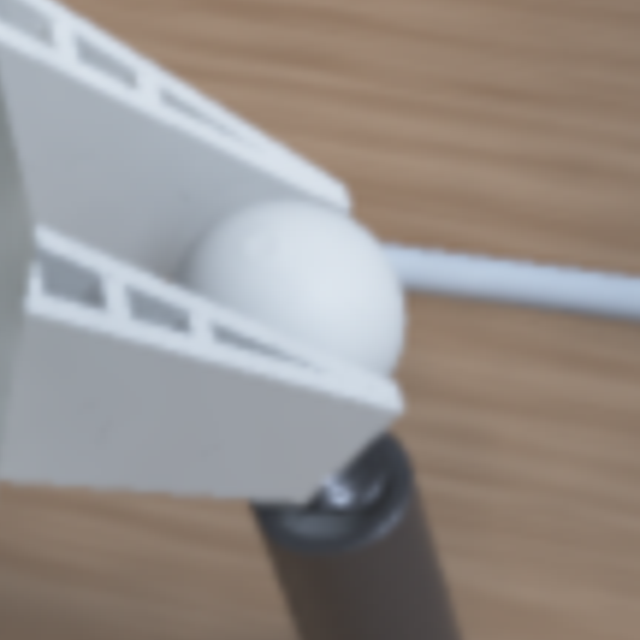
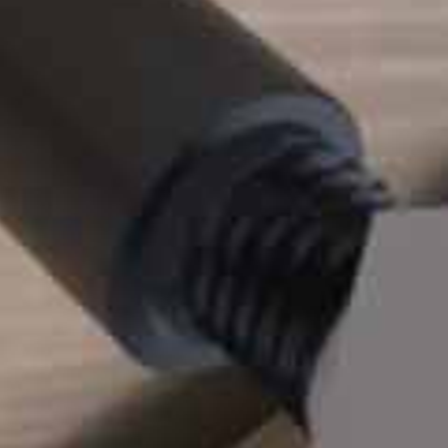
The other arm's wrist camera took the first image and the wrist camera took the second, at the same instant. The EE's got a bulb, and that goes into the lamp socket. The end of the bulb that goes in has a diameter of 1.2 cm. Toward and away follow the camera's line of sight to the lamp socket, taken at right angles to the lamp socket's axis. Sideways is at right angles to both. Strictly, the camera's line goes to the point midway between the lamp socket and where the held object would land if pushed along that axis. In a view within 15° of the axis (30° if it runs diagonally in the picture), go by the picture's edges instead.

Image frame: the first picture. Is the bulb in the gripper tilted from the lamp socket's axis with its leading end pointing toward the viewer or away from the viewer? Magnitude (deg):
away, 0.5 deg
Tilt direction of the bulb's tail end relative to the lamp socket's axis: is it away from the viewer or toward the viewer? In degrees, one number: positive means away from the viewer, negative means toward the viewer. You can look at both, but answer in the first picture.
-0.5
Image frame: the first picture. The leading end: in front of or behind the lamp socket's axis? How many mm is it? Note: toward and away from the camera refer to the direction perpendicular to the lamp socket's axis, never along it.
behind, 0.4 mm
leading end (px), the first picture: [332, 470]
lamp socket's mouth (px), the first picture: [330, 482]
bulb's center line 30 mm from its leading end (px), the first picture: [276, 291]
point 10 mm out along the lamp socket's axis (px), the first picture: [311, 426]
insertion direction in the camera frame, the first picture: [0.08, 0.57, 0.82]
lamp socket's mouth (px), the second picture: [244, 233]
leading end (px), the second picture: [264, 233]
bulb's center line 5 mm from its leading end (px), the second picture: [320, 282]
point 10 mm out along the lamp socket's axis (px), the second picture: [355, 333]
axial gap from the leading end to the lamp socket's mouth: 1.3 mm
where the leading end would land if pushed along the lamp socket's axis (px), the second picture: [251, 221]
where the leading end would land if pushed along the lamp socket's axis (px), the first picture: [335, 477]
